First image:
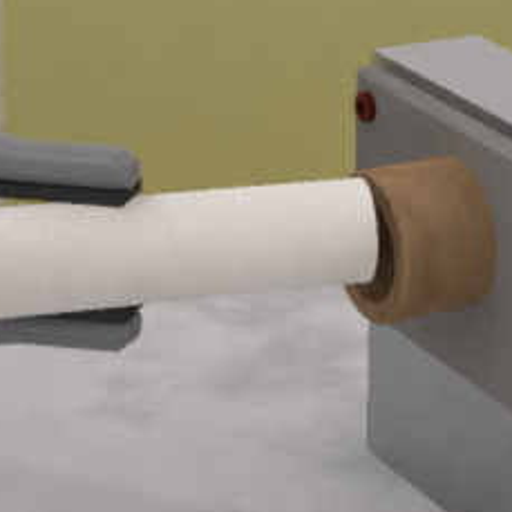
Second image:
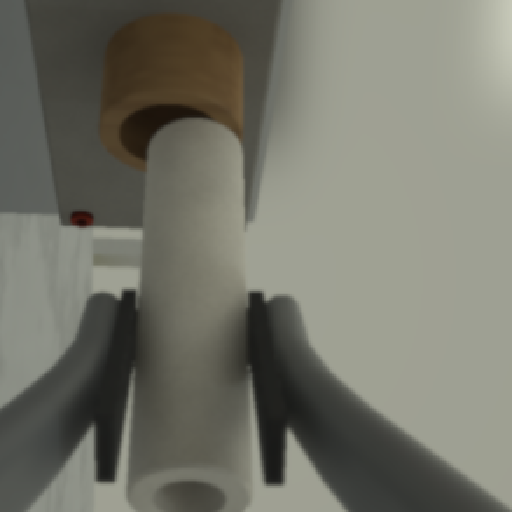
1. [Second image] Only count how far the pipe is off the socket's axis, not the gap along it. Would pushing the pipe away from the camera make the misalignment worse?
Yes
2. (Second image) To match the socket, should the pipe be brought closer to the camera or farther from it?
Closer
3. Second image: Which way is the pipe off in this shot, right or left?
It's off to the right.
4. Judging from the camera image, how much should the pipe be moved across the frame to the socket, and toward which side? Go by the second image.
4.4 mm toward the left
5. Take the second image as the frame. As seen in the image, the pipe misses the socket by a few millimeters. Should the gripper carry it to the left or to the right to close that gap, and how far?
To the left, 4.4 mm
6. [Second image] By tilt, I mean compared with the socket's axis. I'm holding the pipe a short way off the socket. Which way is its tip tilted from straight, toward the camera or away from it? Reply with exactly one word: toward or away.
away
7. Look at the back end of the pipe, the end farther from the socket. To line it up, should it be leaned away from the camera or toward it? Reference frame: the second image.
Away
